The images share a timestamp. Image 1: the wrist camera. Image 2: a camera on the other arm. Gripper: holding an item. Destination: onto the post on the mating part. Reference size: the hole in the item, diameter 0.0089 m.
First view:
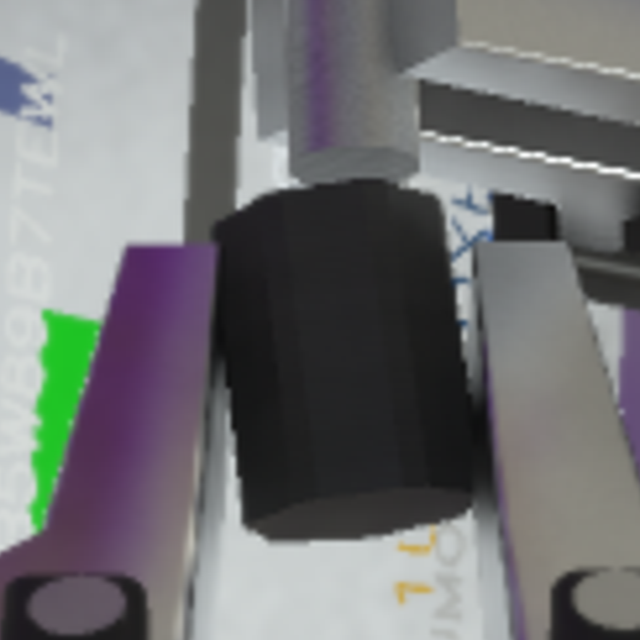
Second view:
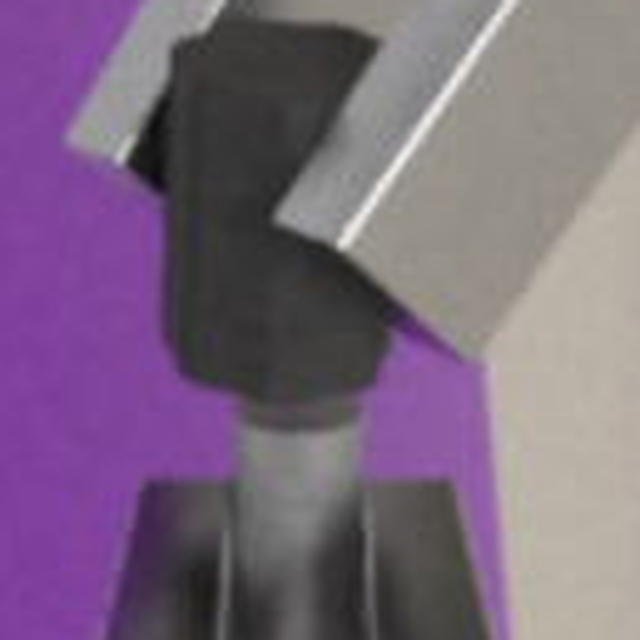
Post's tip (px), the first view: [354, 168]
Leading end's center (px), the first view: [326, 218]
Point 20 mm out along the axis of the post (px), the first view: [365, 468]
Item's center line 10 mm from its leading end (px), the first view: [345, 366]
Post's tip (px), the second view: [297, 407]
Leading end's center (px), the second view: [276, 353]
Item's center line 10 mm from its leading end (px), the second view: [285, 210]
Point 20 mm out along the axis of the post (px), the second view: [298, 107]
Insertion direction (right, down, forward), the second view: [0.00, 0.87, 0.49]
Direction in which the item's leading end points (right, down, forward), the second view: [-0.07, 0.83, 0.55]
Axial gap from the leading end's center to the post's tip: 3 mm
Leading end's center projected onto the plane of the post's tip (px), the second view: [276, 399]
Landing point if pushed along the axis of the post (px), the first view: [324, 170]
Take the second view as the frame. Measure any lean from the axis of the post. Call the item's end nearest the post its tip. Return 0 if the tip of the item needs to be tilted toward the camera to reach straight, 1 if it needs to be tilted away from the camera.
0
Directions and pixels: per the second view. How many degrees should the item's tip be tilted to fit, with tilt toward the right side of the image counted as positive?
4°
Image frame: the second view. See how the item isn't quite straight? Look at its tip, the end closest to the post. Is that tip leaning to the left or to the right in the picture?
Left
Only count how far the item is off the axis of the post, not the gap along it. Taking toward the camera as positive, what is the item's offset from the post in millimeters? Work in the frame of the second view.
-1 mm
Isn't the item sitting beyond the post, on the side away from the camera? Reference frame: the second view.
Yes
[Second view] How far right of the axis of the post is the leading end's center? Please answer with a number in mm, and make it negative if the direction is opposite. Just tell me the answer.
-1
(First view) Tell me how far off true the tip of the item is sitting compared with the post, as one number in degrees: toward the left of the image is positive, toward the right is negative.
5°
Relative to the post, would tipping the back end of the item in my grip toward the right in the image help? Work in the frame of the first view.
No
